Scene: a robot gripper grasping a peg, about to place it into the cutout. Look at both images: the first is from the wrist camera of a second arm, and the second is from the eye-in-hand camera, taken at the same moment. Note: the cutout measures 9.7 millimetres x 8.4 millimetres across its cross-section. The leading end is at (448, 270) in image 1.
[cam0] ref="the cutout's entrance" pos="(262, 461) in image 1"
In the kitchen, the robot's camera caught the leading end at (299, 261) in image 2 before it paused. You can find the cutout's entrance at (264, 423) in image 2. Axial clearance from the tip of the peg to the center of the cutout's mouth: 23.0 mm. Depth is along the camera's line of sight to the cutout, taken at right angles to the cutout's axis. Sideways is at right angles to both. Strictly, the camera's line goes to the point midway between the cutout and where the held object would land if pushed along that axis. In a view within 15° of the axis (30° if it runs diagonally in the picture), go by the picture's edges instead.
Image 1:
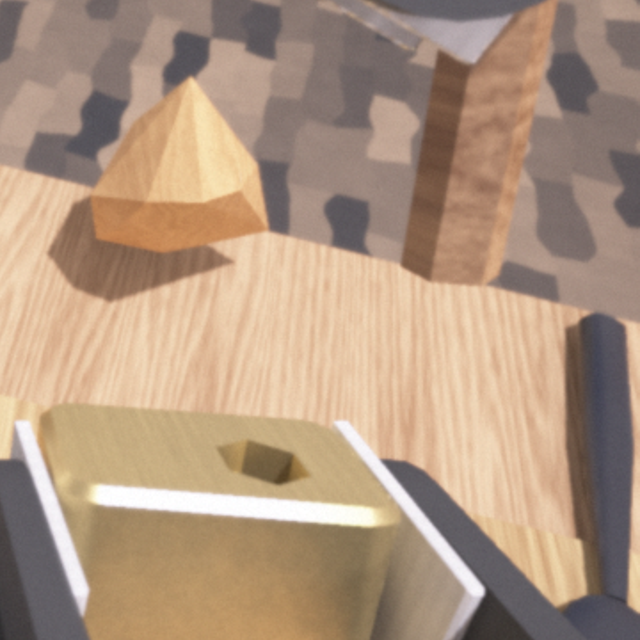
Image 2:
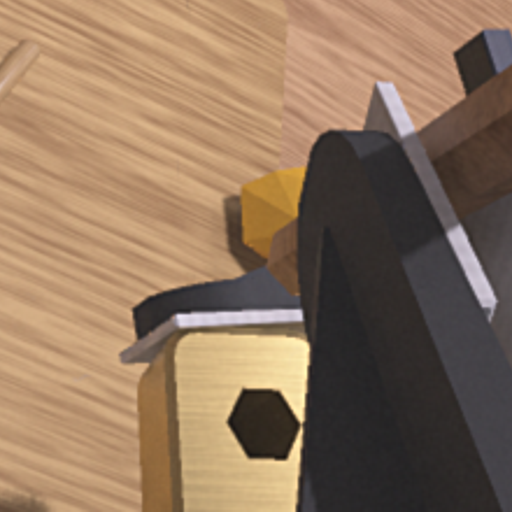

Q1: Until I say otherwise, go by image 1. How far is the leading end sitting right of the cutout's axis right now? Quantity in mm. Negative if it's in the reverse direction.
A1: 12.5

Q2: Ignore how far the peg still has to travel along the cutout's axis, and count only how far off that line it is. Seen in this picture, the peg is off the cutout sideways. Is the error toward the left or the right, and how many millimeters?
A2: Toward the right, 12.5 mm

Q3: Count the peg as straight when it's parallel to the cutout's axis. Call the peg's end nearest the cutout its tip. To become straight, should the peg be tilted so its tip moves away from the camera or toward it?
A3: It should be tilted so its tip moves toward the camera.

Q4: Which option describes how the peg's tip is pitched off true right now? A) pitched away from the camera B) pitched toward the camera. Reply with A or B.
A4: A

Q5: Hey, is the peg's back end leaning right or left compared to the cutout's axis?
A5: left

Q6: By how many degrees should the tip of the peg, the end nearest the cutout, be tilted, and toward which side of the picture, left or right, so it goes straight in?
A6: 3° to the left

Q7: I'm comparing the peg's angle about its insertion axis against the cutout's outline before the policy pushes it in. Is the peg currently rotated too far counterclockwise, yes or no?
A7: Yes.

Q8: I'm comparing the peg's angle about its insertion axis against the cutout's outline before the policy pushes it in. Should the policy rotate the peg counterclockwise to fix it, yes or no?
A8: No.
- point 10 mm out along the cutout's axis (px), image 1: (278, 378)
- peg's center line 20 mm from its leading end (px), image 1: (487, 70)
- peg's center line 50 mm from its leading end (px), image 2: (497, 140)
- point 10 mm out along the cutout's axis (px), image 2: (284, 409)
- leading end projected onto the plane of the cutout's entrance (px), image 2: (253, 311)
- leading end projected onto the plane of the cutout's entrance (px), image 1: (397, 472)
